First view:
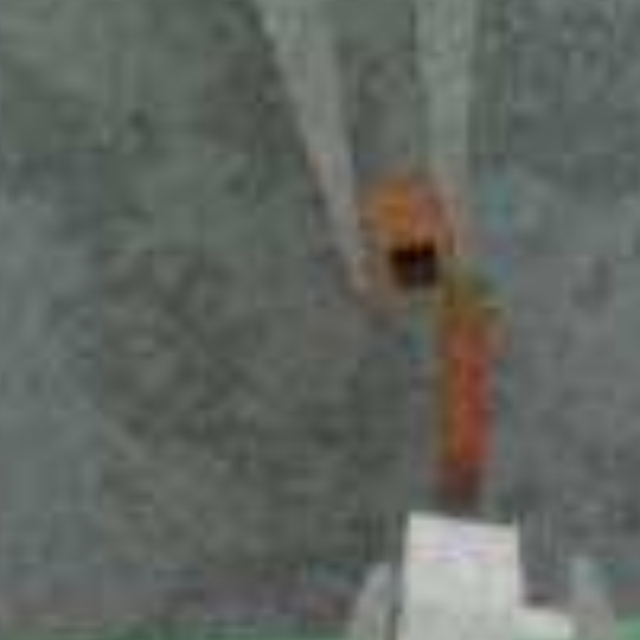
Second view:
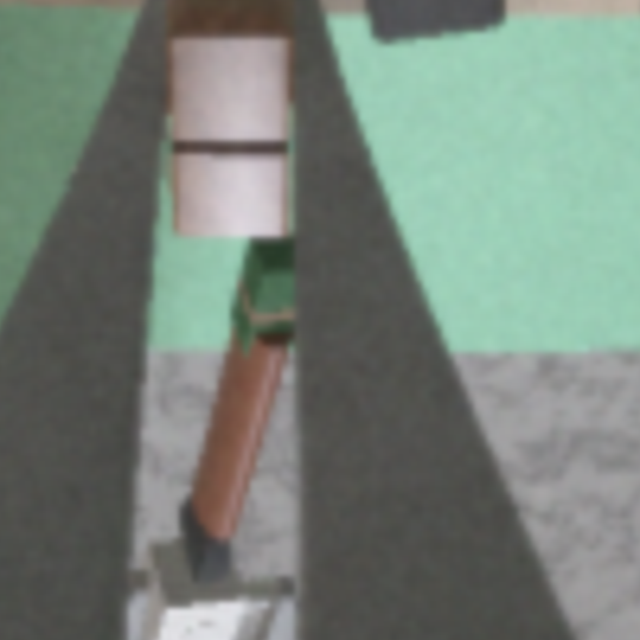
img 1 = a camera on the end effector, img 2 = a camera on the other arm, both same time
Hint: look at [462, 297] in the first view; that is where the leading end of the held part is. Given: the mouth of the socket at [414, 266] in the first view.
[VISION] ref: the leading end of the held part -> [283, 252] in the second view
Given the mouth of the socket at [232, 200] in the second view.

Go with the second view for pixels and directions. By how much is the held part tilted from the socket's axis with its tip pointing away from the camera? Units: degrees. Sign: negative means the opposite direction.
-3
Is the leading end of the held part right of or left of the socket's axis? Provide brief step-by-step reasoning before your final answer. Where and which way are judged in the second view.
Tip at [283, 252], socket at [232, 200]
Gap along the axis ≈ 8.2 mm
Pushed straight in, it lands at [283, 188]
Its miss has a component of 50.8 px right
Scale that way ≈ 10.95 px/mm
Offset = 50.8 / 10.95 = 4.6 mm
Final answer: Right
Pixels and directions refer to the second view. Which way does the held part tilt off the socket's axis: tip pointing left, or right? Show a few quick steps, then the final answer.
Tip at [283, 252]
50 mm back along its center line: [204, 539]
If it were straight, that would be at [278, 561]
The difference has a component of 74.2 px left
At about 8.81 px/mm, that's 74.2 / 8.81 = 8.4 mm
Its tail end leans asin(8.4 / 50) = 10° that way, so its tip points right
Final answer: Right
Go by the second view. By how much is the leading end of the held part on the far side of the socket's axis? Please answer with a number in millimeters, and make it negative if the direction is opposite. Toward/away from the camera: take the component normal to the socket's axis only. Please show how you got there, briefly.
The second view: tip at [283, 252], socket at [232, 200]
The first view: tip at [462, 297], socket at [414, 266]
Let g be the gap along the axis, d the offset away from the second view's camera, and s the offset to the right in the second view
s ≈ 4.6 mm
In the second view it looks 5.0 mm out along the axis: 0.75 g - 0.66 d + 0.01 s = 5.0
In the first view it looks 5.4 mm out along the axis: 0.37 g + 0.91 d + 0.18 s = 5.4
Solving: g = 8.1 mm, d = 1.7 mm
Final answer: 1.7
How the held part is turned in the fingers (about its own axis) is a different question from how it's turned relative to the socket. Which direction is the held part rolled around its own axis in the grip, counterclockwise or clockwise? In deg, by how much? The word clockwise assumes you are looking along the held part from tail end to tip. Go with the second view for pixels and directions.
Can't tell exactly from this view: somewhere between 44° clockwise and 6° clockwise. A closer look or another angle would help.
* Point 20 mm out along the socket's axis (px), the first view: [436, 327]
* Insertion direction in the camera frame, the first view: [-0.16, -0.33, 0.93]
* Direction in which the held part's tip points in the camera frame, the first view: [0.00, -0.40, 0.92]
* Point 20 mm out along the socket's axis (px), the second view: [234, 349]
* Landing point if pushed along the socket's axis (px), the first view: [453, 273]
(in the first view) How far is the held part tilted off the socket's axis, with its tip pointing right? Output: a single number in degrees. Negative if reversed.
10
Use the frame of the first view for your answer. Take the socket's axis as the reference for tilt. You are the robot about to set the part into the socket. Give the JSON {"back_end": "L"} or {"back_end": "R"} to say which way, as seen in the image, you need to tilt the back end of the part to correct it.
{"back_end": "R"}
